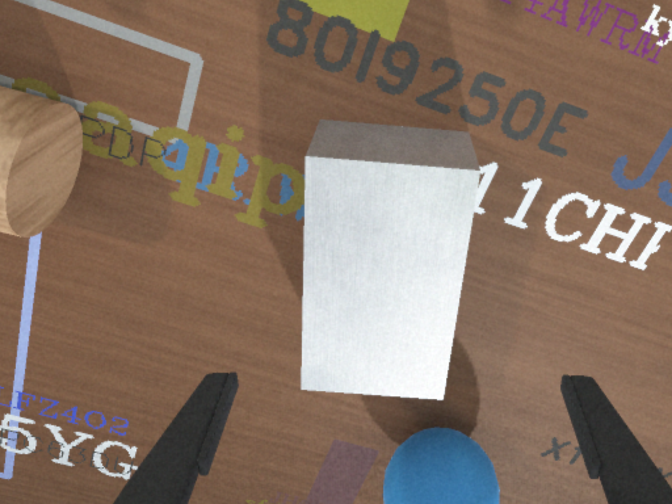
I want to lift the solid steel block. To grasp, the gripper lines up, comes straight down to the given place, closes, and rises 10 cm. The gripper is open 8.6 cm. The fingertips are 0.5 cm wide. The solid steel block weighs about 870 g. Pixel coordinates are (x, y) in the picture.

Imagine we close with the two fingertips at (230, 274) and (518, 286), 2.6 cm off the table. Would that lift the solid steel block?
Yes
